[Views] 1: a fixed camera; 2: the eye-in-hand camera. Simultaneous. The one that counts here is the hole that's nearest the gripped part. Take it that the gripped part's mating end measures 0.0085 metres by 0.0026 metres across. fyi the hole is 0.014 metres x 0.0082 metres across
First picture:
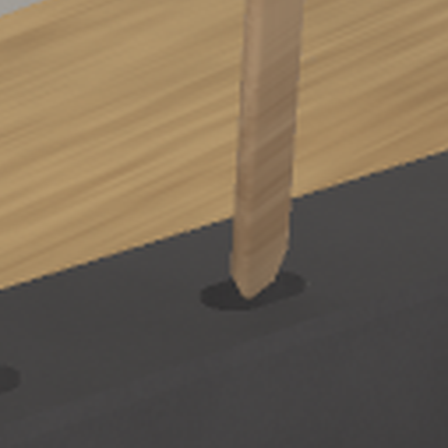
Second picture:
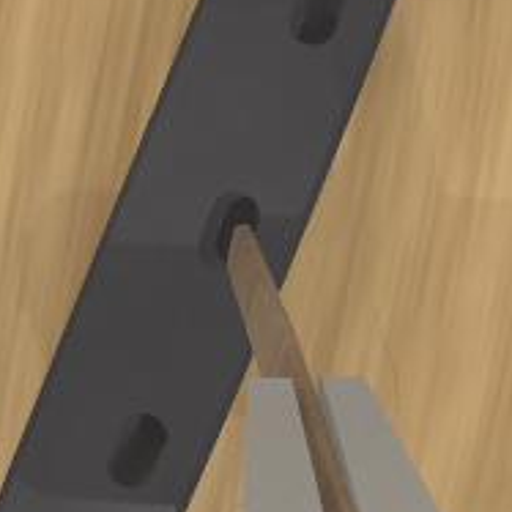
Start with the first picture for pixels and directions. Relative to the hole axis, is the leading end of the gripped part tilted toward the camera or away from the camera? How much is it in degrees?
Away, 19°
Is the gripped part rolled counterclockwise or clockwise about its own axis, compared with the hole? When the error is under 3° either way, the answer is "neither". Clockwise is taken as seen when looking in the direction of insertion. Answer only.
Counterclockwise
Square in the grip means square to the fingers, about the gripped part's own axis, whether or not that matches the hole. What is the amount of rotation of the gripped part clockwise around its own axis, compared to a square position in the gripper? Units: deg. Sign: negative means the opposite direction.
13
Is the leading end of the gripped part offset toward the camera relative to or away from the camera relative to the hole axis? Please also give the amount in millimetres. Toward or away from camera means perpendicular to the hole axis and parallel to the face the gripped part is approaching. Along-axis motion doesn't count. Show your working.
Leading end at x=257, y=285, hole at x=253, y=290
Gap along the axis ≈ 1.6 mm
Pushed straight in, it lands at x=257, y=298
Its miss has a component of 7.6 px toward the camera
Scale that way ≈ 3.46 px/mm
Offset = 7.6 / 3.46 = 2.2 mm
Answer: Toward, 2.2 mm
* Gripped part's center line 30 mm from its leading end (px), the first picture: x=270, y=77
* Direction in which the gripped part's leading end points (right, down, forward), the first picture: [-0.05, 0.70, 0.71]
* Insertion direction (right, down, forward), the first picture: [-0.02, 0.90, 0.44]
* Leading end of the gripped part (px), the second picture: x=236, y=241
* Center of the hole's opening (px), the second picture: x=228, y=231
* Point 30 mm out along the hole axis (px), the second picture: x=213, y=231
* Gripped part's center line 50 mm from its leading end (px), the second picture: x=281, y=363
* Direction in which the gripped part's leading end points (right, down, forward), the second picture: [-0.05, -0.23, 0.97]
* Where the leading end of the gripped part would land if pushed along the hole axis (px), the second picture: x=236, y=241
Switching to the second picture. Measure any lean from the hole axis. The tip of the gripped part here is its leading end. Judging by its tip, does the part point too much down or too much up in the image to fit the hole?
up
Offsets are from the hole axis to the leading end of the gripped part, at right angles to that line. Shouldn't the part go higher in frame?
Yes
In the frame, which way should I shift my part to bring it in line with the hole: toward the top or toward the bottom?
top
